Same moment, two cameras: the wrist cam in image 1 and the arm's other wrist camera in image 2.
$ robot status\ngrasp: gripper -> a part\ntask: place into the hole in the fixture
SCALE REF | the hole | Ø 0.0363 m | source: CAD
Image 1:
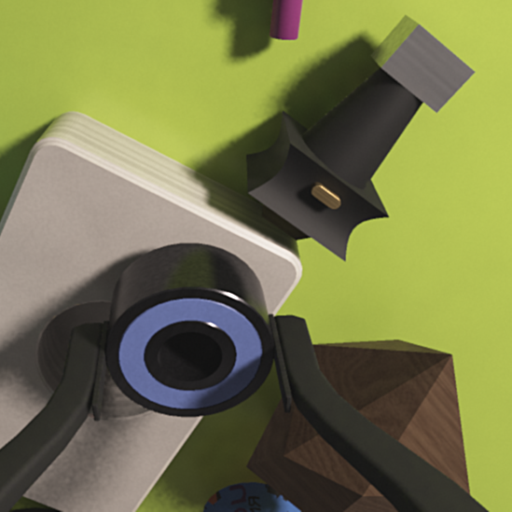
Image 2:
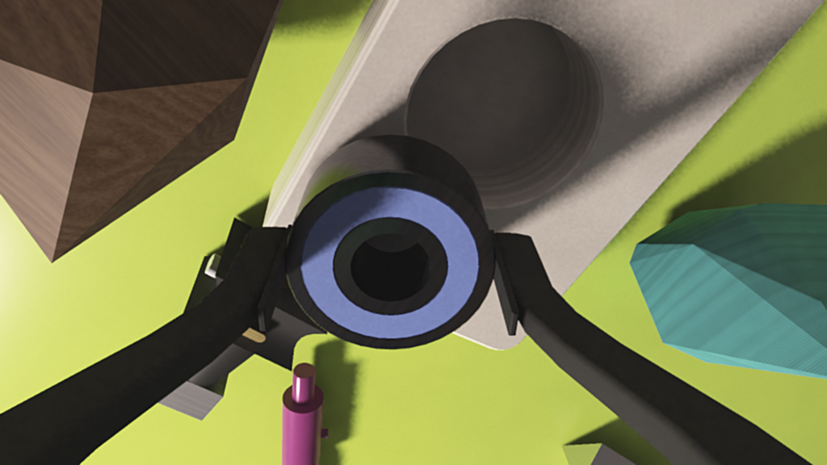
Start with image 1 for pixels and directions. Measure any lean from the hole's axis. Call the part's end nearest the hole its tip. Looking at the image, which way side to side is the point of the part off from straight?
Left

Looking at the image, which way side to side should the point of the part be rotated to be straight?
Right

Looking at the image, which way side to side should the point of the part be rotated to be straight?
Right

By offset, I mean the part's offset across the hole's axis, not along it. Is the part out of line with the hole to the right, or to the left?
right

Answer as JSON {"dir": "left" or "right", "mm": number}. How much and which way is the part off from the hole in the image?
{"dir": "right", "mm": 16.0}

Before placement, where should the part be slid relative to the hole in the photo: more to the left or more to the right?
It should be slid more to the left.

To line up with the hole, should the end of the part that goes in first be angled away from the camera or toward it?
away

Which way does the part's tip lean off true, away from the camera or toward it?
Toward

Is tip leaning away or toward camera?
toward

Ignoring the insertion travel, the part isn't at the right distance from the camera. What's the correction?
Move it farther from the camera.

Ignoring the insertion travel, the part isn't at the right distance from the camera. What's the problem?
It's too close to the camera.
